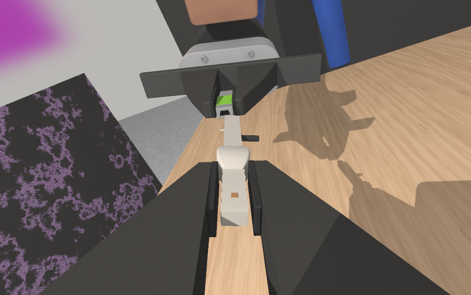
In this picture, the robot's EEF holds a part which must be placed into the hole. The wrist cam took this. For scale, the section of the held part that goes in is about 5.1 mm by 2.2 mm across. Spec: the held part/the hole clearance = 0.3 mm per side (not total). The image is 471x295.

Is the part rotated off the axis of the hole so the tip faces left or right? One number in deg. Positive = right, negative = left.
0.0
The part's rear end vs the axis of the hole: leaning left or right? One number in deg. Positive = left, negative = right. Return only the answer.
0.0
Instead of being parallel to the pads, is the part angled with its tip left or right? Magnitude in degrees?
0.0°
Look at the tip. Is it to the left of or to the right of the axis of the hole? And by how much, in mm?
Right, 3.7 mm
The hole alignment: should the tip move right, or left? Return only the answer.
Left
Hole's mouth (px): [224, 112]
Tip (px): [231, 117]
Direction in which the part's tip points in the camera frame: [-0.02, -0.45, 0.89]
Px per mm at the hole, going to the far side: 1.8
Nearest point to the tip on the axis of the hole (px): [224, 116]
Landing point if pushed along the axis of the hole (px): [231, 113]
